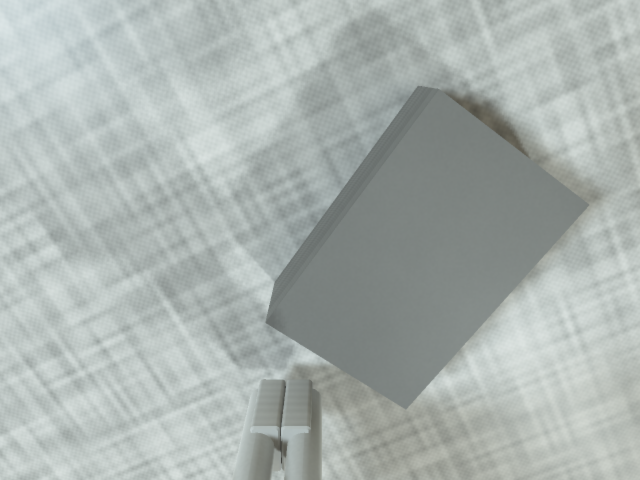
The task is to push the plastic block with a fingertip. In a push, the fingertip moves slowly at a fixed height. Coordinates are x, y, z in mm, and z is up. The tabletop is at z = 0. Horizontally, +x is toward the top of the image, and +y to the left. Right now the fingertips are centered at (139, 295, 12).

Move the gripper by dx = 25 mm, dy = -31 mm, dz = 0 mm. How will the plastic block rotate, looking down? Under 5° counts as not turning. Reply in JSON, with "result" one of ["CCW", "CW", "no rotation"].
{"result": "CCW"}
